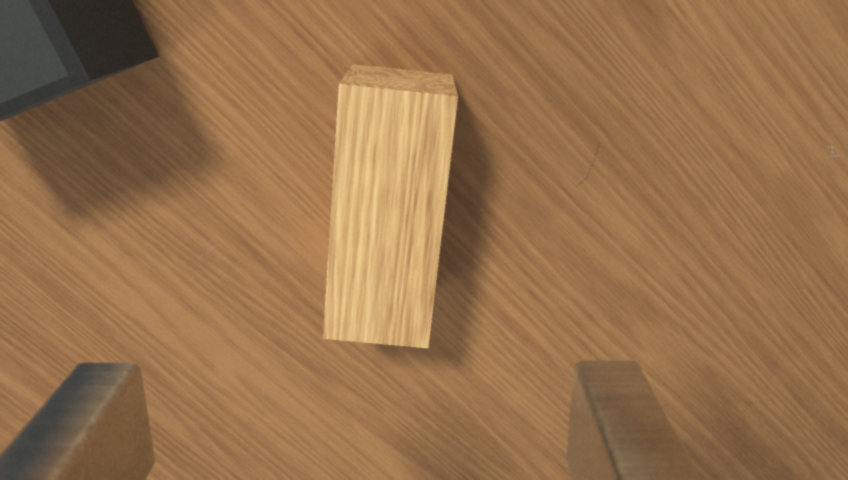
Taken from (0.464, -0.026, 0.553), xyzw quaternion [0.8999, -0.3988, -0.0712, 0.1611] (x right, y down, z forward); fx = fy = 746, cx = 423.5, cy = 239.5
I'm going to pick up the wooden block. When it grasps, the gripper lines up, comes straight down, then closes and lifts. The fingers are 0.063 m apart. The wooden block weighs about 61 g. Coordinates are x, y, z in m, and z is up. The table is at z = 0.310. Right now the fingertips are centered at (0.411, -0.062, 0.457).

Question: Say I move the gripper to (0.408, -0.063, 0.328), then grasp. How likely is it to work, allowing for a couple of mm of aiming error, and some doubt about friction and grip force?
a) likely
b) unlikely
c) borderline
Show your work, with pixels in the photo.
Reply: Open fingertips: (289, 189) and (490, 188)
Their height above the table: 0.018 m
Way in: clear.
The fingers overlap it by 0.023 m from their tips.
Width at the pads: 0.033 m
Once gripped, the pads press on it about 5° from head-on.
Weight: about 61 g
Center of mass: (389, 202), 0.004 m horizontally from the middle of where it's gripped
The pads can hold that.
Answer: a

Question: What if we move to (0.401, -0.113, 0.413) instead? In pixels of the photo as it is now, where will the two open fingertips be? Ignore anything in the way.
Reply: (377, 461) and (657, 460)
